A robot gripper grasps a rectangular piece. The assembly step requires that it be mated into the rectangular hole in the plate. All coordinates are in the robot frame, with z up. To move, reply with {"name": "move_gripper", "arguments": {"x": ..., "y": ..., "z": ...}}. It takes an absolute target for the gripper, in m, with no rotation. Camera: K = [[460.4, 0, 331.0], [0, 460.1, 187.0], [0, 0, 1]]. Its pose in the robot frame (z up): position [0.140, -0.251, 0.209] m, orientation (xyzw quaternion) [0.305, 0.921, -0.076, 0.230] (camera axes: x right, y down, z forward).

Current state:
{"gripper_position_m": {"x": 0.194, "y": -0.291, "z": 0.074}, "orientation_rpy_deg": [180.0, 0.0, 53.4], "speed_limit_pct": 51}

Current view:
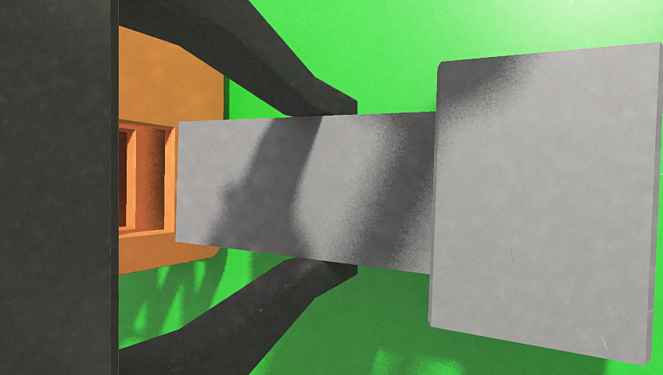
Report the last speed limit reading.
51%
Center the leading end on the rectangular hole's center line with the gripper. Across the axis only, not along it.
{"name": "move_gripper", "arguments": {"x": 0.193, "y": -0.292, "z": 0.075}}
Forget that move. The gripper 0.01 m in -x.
{"name": "move_gripper", "arguments": {"x": 0.184, "y": -0.291, "z": 0.074}}
